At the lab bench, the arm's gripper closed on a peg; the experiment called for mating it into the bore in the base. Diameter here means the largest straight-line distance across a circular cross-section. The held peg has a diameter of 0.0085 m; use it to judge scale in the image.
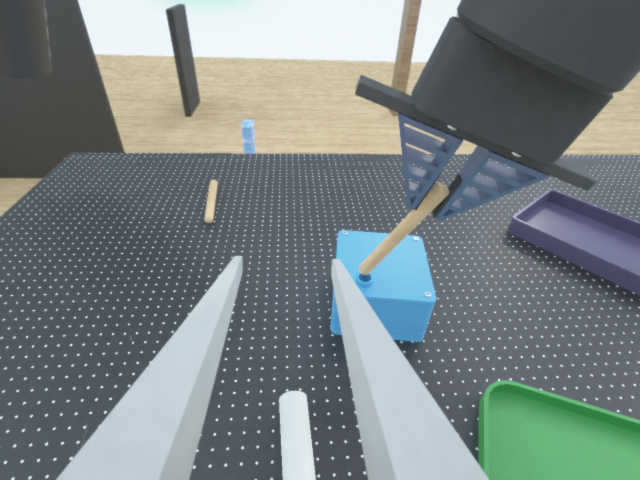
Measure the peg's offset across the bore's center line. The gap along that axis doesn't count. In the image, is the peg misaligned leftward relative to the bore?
Yes

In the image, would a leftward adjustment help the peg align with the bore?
No

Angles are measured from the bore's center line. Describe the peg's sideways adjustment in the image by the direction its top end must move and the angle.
Left, 28.4°

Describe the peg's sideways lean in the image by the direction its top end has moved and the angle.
Right, 28.4°
